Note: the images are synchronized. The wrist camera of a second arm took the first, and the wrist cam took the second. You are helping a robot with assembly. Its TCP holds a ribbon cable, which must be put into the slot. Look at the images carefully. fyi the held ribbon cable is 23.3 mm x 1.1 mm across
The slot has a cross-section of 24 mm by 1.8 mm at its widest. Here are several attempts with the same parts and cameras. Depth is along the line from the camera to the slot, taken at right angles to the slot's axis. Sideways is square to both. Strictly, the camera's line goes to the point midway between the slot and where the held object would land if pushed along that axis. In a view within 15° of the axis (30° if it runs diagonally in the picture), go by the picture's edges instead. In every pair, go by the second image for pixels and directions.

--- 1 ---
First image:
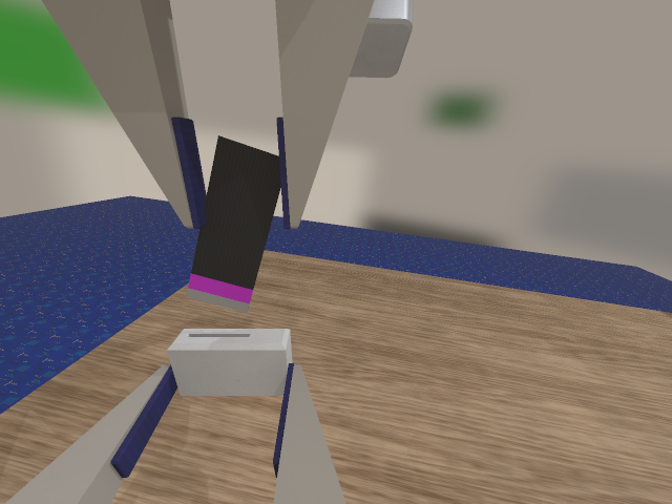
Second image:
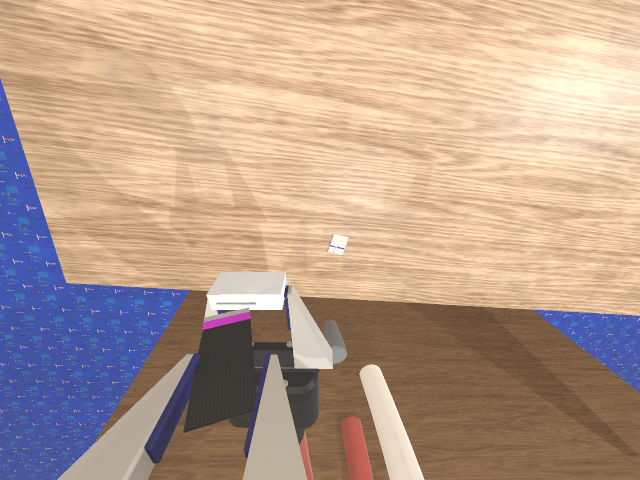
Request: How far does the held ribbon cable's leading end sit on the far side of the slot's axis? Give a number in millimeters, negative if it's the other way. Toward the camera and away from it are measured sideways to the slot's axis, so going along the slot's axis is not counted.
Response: -3.2
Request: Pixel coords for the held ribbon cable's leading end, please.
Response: (227, 313)
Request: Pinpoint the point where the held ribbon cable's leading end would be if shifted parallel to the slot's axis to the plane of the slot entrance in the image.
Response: (234, 298)
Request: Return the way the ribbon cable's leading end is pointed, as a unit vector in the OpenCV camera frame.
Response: [-0.28, -0.31, 0.91]

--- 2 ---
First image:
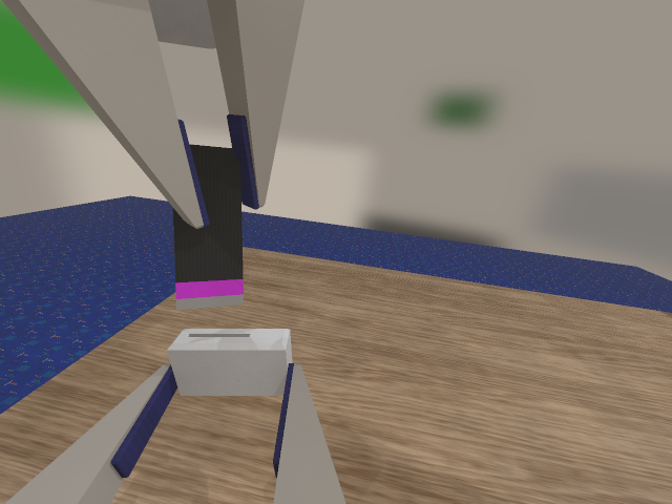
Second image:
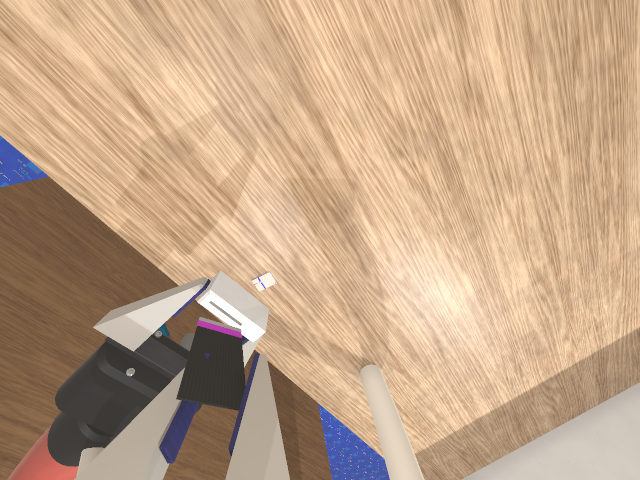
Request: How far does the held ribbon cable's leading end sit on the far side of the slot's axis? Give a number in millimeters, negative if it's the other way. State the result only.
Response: -2.2
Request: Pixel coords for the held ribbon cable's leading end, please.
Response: (220, 323)
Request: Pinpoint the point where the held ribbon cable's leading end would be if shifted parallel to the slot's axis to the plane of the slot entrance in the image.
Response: (226, 310)
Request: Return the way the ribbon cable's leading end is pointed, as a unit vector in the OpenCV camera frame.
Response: [-0.31, -0.11, 0.94]
